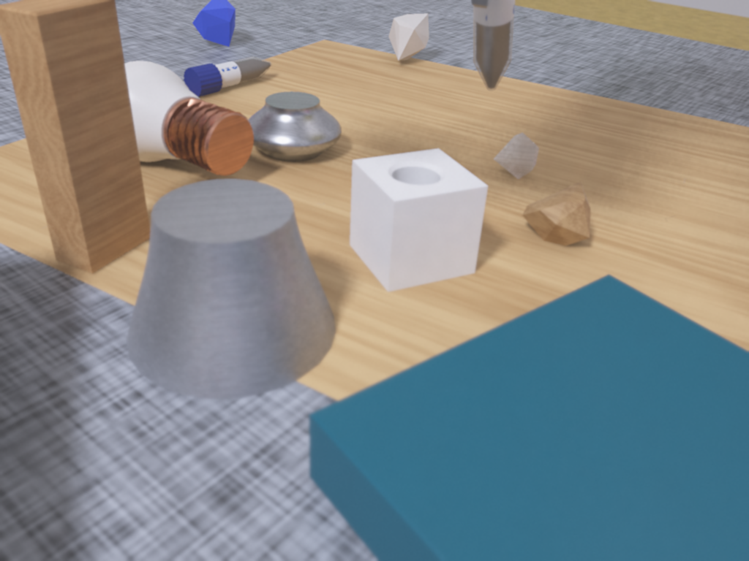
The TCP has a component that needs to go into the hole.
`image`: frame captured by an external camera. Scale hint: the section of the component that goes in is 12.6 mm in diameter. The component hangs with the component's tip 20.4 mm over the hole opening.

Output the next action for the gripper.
Swing the component's top 6.2° right and 19.4° away from the camera, pivoting on its leading end. Shift the component 21.5 mm left and 31.0 mm towards the camera. Then push it straight in.
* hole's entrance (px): (416, 172)
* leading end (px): (491, 88)
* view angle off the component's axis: 54.0°
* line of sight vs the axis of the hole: 66.1°
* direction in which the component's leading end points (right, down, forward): [0.11, 0.62, 0.78]
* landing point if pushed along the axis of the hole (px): (483, 144)
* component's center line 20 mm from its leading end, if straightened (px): (499, 27)
